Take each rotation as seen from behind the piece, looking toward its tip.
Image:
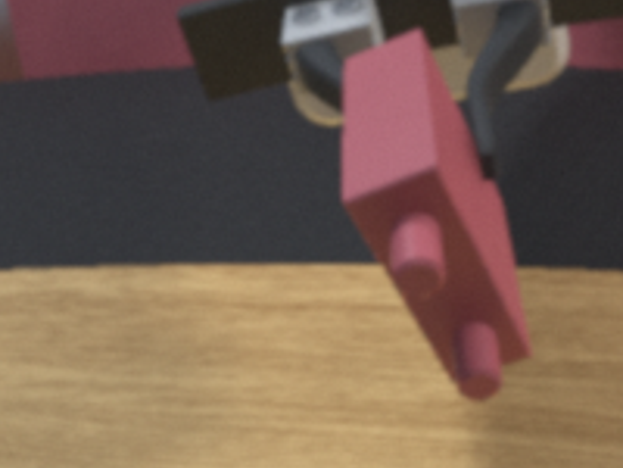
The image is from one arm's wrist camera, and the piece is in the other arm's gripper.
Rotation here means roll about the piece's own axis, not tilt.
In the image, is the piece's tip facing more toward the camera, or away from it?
toward

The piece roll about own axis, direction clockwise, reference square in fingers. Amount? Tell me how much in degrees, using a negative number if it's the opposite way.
+12
